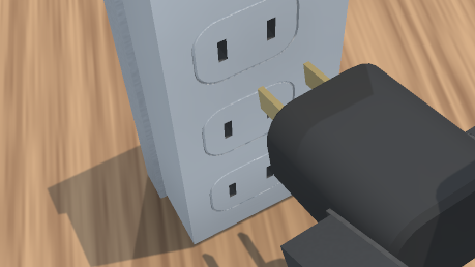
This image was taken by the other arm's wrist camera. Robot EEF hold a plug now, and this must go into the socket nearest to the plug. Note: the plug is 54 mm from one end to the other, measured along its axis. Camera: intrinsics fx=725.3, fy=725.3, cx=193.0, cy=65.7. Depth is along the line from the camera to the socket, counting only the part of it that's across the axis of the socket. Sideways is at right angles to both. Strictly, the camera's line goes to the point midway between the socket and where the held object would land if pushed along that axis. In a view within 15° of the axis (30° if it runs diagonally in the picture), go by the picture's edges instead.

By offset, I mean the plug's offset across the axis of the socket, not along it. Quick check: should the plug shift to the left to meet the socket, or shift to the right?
It should shift to the left.

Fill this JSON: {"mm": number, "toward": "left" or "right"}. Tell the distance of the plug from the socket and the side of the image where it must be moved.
{"mm": 0.7, "toward": "left"}

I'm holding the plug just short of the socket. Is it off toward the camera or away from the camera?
It's off away from the camera.

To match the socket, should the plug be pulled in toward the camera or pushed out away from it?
Pulled in

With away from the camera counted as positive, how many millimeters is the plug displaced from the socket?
10.5 mm

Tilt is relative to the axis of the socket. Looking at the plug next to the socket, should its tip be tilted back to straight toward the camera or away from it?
Its tip should be tilted back toward the camera.

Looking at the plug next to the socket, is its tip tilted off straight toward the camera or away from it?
Its tip is tilted off away from the camera.

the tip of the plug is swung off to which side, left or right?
left

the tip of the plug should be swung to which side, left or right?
right

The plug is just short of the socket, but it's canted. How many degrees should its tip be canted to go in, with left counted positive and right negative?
-8°
